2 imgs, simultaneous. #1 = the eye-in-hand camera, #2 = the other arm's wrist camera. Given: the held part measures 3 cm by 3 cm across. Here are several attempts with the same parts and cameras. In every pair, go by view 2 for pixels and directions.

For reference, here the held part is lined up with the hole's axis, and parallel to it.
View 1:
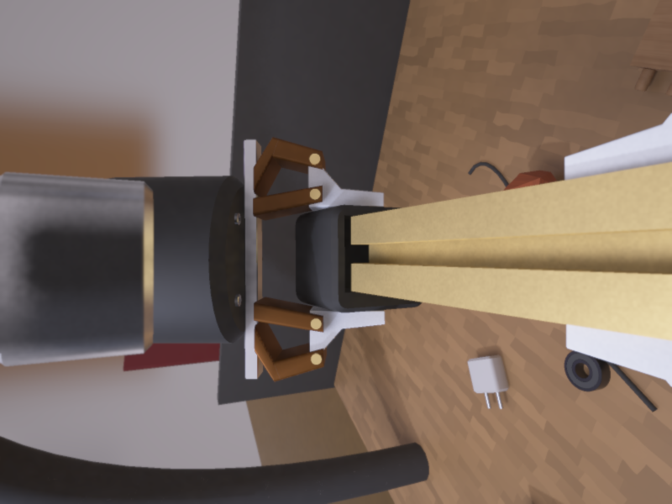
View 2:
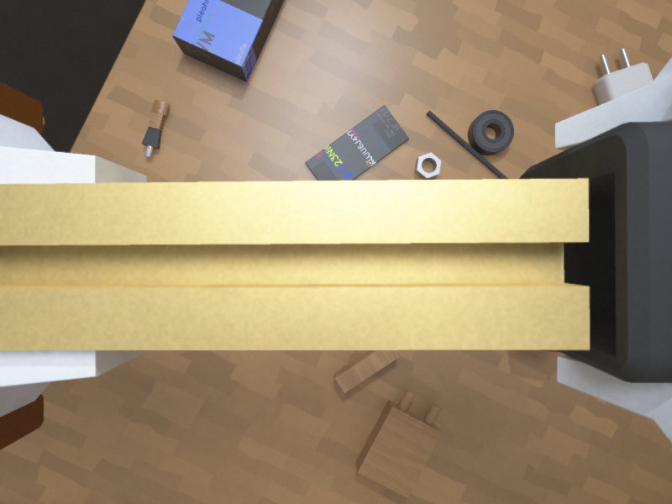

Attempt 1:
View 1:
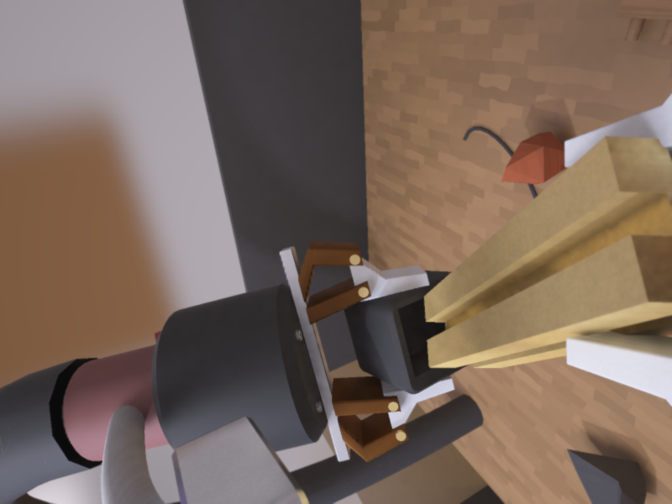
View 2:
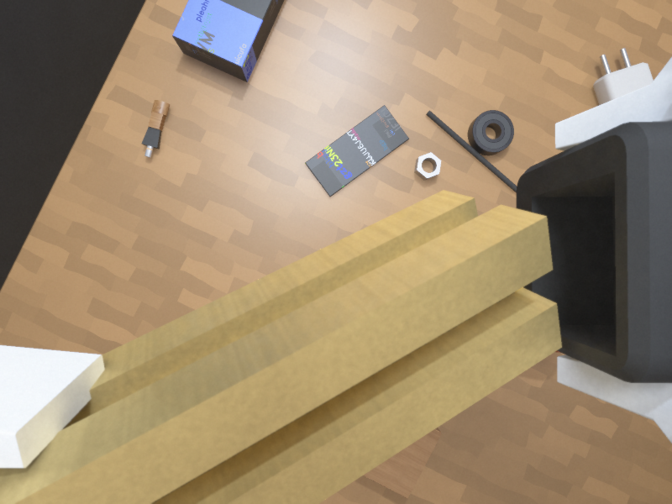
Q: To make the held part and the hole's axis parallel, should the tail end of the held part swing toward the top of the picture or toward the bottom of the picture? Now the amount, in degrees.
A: 25 degrees up
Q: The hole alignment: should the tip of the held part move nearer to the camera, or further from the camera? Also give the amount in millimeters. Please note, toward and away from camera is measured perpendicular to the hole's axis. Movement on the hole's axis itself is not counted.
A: 4.1 mm nearer
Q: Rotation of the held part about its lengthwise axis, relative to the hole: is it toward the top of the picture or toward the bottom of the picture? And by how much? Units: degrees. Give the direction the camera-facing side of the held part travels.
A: 22 degrees down
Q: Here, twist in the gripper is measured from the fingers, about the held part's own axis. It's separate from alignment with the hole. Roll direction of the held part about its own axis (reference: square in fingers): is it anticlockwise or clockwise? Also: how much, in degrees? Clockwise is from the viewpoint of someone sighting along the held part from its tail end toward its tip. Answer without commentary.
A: 2 degrees clockwise
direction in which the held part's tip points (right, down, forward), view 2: [0.87, -0.43, 0.23]

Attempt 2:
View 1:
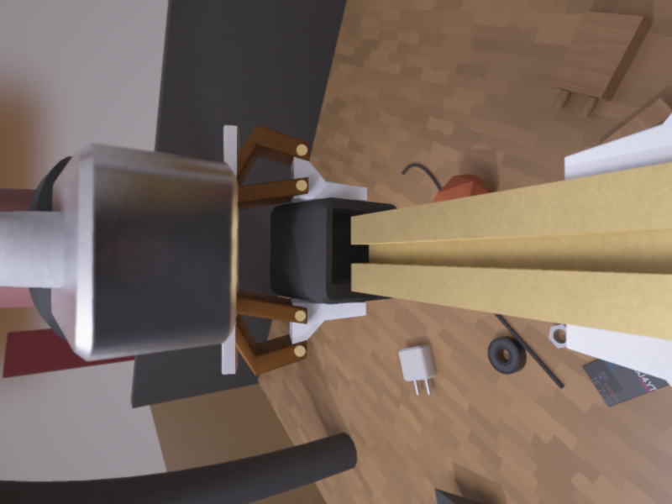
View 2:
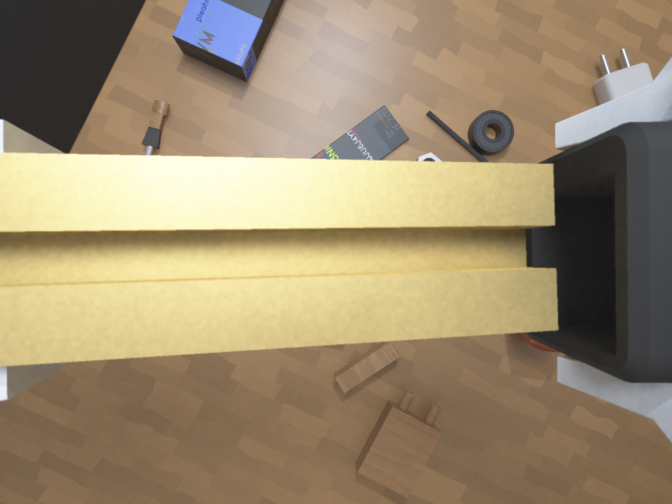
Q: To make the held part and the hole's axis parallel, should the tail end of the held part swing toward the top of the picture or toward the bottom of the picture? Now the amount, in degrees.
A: 1 degree up
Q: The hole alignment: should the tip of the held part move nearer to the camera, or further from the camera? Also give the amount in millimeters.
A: 1.7 mm nearer
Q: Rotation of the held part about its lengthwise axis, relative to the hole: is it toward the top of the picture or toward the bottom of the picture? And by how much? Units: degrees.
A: 0 degrees
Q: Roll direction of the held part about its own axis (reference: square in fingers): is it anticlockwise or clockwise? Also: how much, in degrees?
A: 0 degrees
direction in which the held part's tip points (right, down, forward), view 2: [0.98, -0.02, 0.19]
